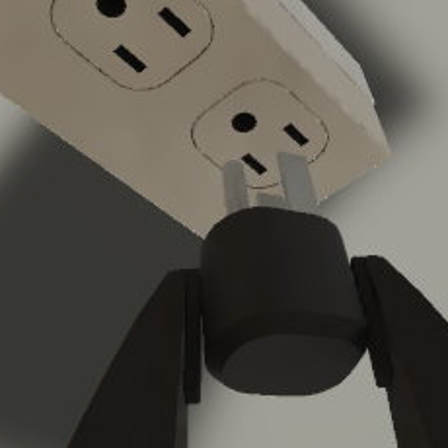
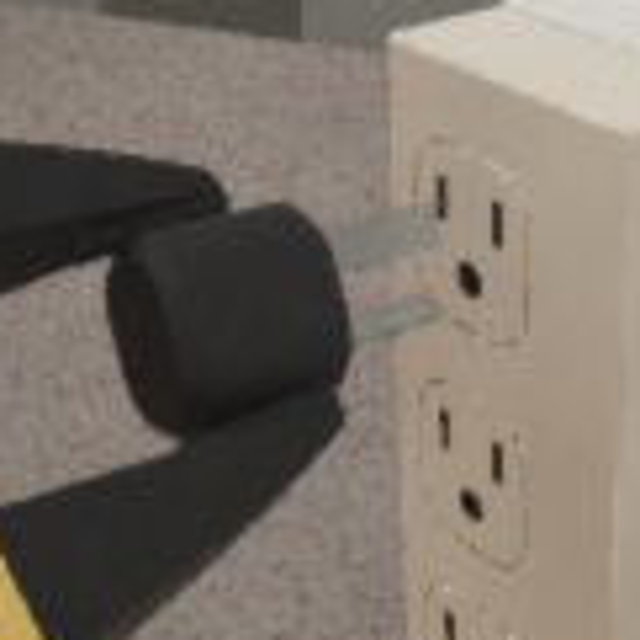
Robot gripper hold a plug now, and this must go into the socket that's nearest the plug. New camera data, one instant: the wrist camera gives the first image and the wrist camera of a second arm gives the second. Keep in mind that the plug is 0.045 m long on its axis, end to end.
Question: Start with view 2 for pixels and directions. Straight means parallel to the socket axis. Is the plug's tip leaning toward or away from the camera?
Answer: It's leaning away from the camera.
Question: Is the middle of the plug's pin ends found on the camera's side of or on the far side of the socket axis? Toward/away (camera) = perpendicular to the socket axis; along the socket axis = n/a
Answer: camera's side
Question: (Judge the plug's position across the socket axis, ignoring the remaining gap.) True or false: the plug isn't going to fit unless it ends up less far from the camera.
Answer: False
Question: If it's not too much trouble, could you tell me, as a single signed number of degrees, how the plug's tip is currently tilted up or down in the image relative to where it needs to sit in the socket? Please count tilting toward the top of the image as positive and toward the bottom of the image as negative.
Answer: -4°
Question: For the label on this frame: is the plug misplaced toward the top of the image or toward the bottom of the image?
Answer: Bottom
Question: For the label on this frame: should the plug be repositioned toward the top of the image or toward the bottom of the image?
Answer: Top
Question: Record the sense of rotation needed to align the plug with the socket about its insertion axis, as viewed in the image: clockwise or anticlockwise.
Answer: clockwise
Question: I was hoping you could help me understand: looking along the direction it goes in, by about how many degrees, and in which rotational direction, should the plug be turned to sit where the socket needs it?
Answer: 29° clockwise
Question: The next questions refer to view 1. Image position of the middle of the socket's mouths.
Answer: (260, 137)
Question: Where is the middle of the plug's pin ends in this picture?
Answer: (257, 171)
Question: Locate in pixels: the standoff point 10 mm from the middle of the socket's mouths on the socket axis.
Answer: (264, 166)
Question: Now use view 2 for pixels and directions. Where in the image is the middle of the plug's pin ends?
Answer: (420, 267)
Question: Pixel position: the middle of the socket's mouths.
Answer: (469, 243)
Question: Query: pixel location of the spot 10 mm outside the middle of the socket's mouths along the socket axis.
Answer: (414, 262)
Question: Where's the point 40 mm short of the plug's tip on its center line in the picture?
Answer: (174, 334)
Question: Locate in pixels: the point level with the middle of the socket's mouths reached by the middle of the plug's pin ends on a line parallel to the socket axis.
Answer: (477, 247)
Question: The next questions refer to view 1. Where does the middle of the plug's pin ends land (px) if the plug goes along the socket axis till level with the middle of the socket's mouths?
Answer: (254, 141)
